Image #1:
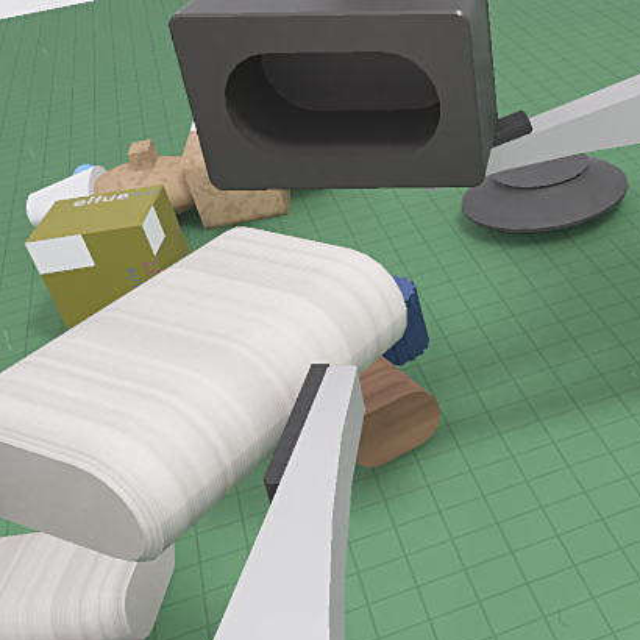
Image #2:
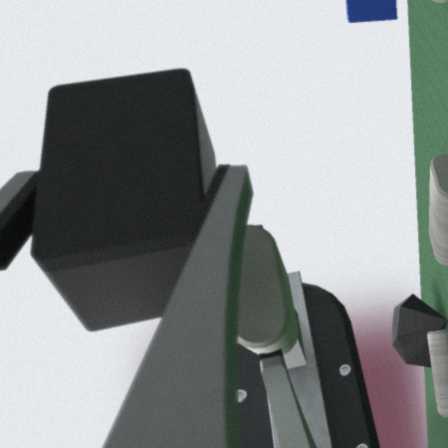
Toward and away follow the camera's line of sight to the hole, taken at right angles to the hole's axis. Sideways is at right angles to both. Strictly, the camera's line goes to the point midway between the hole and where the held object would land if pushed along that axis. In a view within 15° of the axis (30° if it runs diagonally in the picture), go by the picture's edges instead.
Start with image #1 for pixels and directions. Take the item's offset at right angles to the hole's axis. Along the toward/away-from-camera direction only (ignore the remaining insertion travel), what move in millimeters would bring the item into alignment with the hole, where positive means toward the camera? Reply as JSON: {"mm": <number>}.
{"mm": 12.3}

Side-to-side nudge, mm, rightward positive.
-8.9 mm

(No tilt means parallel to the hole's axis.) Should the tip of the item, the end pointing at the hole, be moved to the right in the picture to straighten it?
No

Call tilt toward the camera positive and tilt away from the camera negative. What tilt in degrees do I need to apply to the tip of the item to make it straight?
-14°

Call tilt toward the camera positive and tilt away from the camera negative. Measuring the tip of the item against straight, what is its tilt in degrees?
+14°

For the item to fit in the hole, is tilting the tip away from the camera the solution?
Yes
